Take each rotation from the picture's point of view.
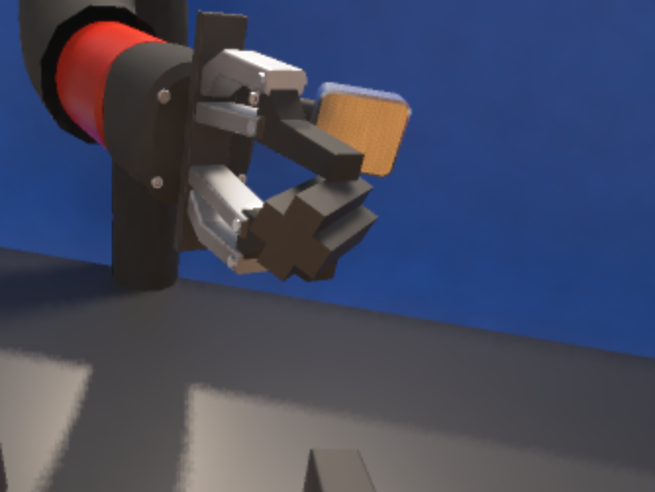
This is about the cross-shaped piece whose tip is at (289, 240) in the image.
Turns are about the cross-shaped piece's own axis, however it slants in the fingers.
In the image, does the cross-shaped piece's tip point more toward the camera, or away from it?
Toward
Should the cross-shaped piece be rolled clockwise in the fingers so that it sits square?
No
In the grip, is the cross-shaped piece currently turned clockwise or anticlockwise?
Clockwise
